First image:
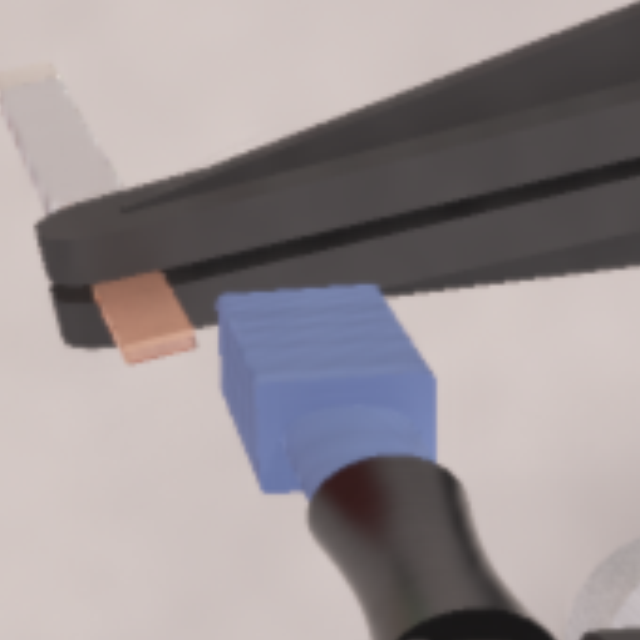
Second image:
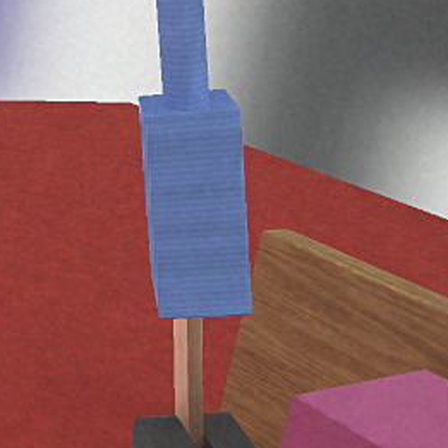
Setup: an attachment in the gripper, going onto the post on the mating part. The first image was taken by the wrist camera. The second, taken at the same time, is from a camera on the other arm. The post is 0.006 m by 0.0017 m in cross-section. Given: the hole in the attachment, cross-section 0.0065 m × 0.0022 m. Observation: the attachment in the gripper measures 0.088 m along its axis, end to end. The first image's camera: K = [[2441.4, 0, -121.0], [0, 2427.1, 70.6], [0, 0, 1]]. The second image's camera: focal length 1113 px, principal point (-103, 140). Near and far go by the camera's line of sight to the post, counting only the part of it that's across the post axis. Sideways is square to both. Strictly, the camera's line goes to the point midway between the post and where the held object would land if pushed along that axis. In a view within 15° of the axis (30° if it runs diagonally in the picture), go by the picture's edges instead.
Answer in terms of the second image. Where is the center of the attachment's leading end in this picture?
(199, 296)

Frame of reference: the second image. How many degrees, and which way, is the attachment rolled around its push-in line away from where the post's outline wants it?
10° clockwise.

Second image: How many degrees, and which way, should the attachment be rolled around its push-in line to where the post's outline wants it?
10° counterclockwise.

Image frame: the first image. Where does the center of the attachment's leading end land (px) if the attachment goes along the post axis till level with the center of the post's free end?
(295, 334)

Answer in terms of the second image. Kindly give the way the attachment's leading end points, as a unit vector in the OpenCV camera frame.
[0.11, 0.98, 0.18]

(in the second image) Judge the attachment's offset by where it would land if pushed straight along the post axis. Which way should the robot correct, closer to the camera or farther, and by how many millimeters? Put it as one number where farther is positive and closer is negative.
+11.0 mm

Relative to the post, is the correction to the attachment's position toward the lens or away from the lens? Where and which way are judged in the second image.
Away from the lens

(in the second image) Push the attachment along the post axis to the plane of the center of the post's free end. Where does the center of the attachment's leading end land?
(199, 307)

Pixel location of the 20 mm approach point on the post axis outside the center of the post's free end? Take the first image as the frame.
(202, 429)

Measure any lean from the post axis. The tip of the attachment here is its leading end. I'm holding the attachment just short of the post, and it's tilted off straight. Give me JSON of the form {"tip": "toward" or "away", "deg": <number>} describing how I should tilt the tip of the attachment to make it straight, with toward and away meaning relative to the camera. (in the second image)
{"tip": "away", "deg": 2}

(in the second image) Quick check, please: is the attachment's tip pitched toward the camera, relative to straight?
Yes

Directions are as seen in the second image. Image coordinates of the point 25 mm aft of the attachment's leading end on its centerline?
(183, 53)

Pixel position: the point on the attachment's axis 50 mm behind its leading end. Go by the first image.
(443, 618)

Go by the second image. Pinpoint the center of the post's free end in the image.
(186, 270)

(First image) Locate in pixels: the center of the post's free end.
(160, 348)

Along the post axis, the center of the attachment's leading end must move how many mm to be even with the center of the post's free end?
1.2 mm

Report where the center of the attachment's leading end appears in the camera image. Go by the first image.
(298, 339)

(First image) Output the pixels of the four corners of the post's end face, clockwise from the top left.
(124, 348), (193, 331), (197, 348), (128, 365)

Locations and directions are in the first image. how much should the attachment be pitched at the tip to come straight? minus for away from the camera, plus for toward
-2°
